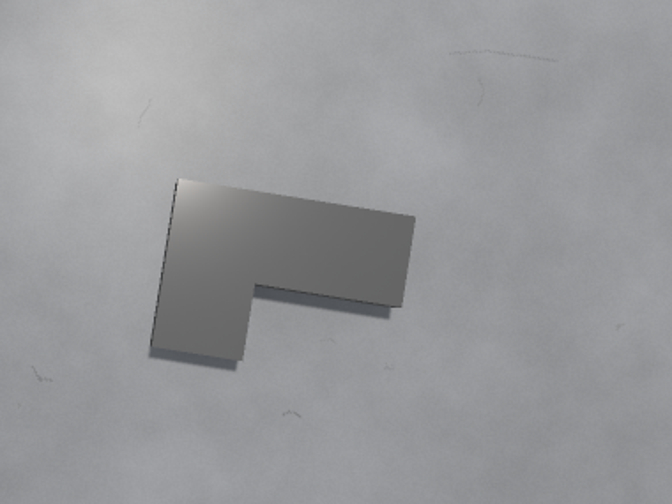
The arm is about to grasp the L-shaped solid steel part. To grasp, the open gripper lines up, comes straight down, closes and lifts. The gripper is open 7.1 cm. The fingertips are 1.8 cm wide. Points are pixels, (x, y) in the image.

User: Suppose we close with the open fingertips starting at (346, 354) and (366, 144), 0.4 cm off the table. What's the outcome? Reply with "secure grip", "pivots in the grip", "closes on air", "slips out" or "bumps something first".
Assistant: secure grip
